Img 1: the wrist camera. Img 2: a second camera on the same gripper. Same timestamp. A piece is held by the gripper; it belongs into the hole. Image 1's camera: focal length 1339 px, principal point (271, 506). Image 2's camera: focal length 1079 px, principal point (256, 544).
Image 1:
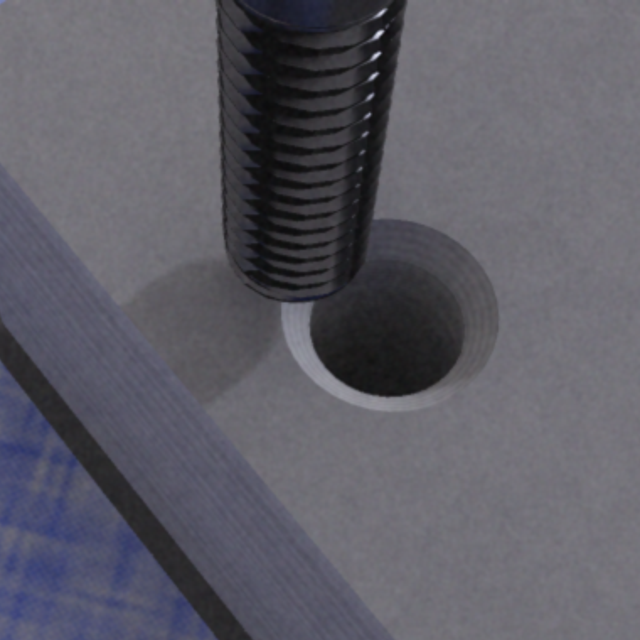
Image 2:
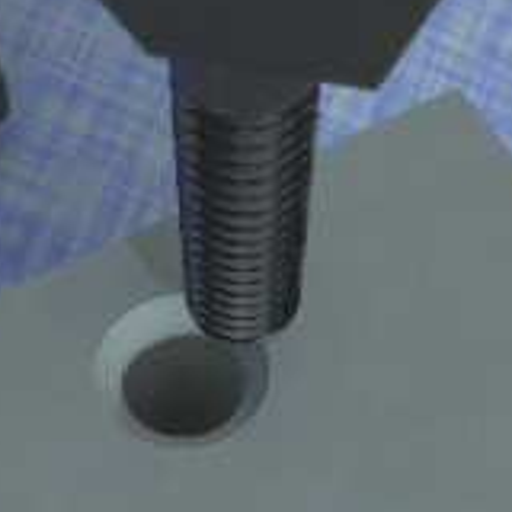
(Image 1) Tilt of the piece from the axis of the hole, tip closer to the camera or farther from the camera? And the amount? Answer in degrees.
0°
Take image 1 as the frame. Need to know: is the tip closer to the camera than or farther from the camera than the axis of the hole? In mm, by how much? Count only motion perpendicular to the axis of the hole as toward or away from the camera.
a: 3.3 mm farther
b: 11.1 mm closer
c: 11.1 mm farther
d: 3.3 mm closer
a
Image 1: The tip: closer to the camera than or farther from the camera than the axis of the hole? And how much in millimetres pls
3.3 mm farther
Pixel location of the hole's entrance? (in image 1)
(390, 312)
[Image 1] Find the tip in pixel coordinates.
(295, 242)
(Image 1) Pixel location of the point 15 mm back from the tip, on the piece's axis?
(304, 99)
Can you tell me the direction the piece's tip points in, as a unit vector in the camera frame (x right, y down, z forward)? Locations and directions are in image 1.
[-0.02, 0.36, 0.93]
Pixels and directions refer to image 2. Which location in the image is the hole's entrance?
(182, 369)
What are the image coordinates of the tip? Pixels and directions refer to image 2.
(242, 298)
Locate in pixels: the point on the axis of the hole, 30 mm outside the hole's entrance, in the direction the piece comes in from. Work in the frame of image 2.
(159, 106)
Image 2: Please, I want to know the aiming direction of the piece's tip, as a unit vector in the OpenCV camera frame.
[-0.02, 0.36, 0.93]
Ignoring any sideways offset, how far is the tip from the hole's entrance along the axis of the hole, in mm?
1.9 mm
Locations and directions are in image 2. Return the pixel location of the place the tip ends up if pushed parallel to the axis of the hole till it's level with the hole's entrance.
(242, 311)
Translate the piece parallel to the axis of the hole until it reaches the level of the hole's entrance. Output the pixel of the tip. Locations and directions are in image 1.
(294, 257)
